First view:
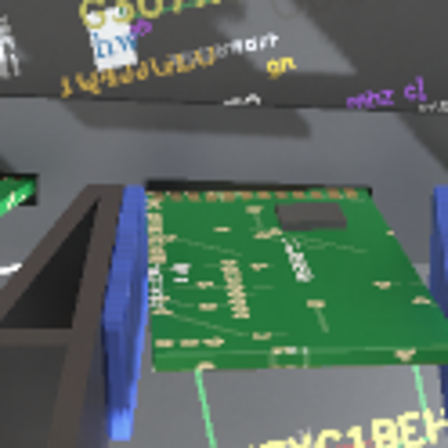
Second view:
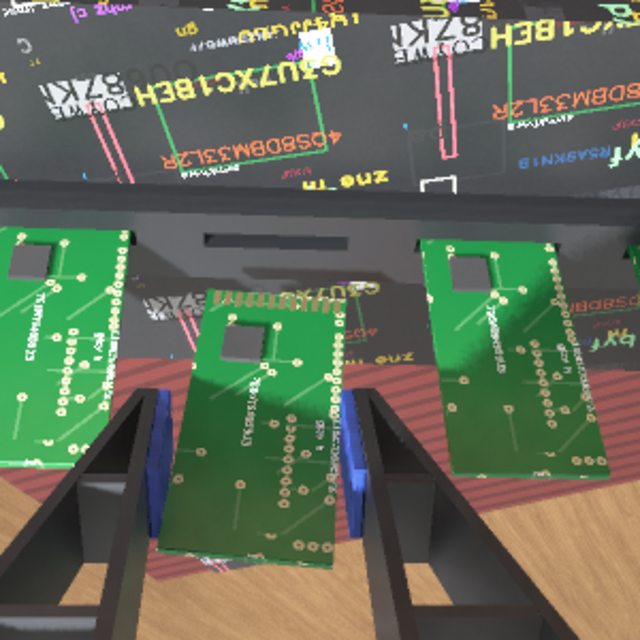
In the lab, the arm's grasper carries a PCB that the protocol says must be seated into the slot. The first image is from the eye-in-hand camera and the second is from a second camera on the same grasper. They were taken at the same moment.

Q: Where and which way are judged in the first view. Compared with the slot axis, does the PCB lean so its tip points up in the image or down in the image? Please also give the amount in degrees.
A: Up, 8°
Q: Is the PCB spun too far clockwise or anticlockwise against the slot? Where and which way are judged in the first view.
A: anticlockwise
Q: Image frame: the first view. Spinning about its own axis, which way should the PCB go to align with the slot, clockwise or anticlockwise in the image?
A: It should go clockwise.
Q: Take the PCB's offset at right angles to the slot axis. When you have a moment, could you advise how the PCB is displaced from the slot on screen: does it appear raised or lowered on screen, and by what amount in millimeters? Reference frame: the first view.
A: Raised, 1 mm
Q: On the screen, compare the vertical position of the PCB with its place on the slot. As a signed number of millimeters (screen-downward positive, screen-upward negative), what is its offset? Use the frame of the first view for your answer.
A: -1 mm
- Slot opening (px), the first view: (257, 198)
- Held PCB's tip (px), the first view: (255, 197)
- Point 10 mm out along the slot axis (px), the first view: (255, 208)
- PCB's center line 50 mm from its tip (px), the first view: (302, 338)
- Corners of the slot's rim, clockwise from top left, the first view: (143, 178), (371, 187), (370, 219), (142, 210)
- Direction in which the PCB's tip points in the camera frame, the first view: [-0.10, -0.14, 0.98]
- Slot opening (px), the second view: (276, 242)
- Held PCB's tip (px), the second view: (276, 296)
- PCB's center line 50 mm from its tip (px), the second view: (248, 528)
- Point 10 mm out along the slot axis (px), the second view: (276, 282)
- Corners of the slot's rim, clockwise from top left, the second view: (203, 233), (350, 237), (347, 251), (203, 246)
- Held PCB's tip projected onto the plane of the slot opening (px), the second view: (276, 247)
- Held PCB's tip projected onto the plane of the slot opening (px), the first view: (257, 186)
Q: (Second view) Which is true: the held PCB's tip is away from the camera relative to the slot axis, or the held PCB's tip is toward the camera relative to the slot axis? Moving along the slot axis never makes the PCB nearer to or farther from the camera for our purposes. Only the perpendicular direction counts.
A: Away
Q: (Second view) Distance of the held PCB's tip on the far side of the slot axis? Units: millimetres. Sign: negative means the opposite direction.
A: 1
